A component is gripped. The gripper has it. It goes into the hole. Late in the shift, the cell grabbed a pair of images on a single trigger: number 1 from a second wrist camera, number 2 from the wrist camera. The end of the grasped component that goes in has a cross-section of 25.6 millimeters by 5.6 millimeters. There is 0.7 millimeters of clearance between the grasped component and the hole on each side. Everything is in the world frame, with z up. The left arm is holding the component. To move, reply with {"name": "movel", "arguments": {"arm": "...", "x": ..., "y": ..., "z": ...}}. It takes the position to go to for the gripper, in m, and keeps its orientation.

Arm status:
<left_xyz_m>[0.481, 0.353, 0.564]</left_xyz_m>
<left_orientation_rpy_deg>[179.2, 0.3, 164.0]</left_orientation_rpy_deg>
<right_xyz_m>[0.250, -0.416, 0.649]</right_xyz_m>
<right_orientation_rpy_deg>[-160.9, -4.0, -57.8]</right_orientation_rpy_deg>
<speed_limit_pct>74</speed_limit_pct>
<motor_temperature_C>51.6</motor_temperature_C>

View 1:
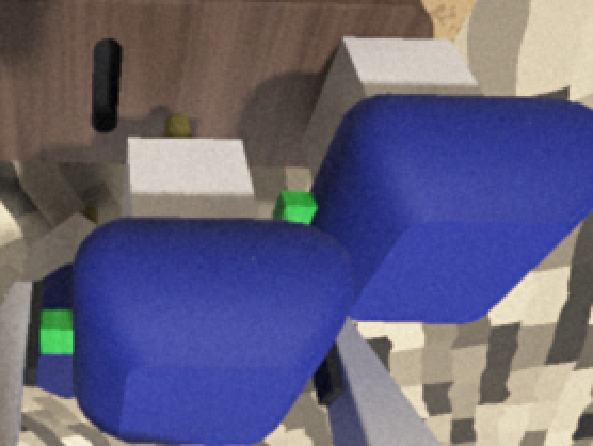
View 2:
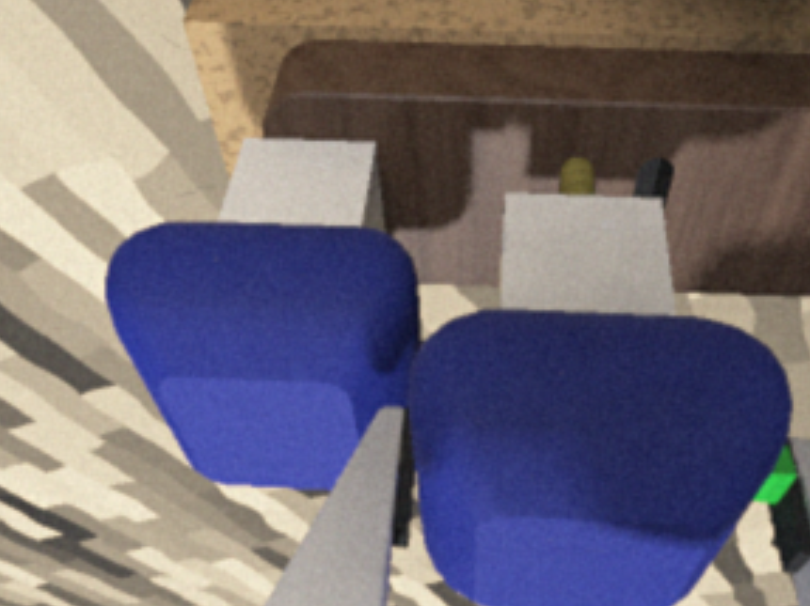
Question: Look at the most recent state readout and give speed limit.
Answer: 74%
